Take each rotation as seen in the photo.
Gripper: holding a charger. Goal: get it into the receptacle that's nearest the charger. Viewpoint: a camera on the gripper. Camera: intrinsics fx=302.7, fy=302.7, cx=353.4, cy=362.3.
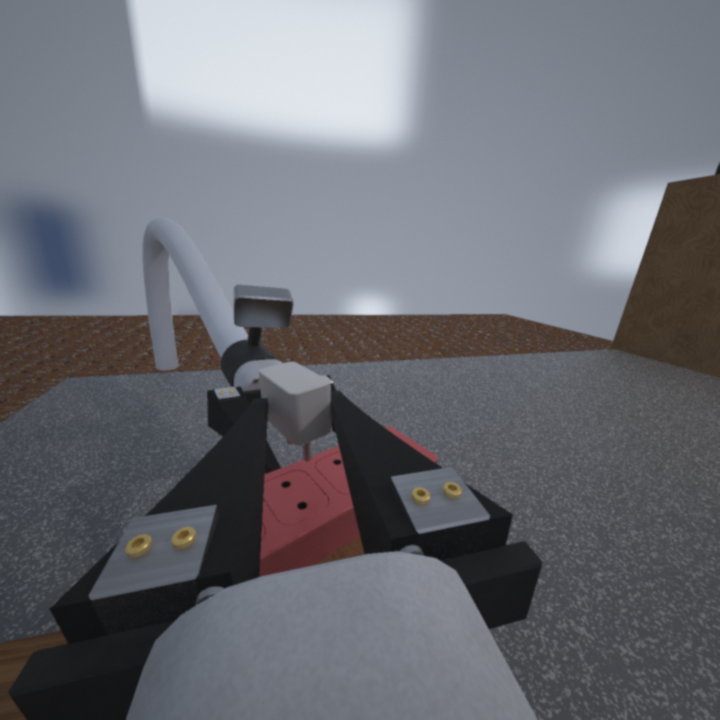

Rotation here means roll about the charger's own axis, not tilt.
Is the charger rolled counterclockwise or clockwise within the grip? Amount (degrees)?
27° counterclockwise
